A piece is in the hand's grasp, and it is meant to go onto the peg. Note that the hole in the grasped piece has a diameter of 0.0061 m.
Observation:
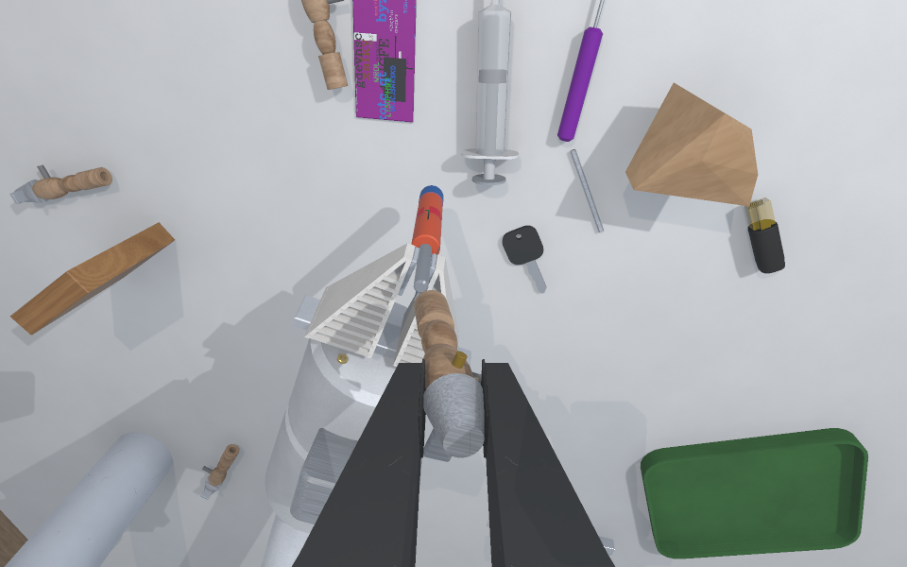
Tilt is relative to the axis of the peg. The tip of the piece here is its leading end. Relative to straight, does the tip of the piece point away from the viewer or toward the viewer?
away

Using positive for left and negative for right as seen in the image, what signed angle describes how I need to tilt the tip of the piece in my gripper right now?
-8°

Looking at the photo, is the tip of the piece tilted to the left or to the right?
To the left.

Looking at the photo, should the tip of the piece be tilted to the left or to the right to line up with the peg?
To the right.

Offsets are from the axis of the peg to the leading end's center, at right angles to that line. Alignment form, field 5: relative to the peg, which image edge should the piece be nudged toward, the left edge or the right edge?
Left edge

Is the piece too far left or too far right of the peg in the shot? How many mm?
Right, 4.2 mm
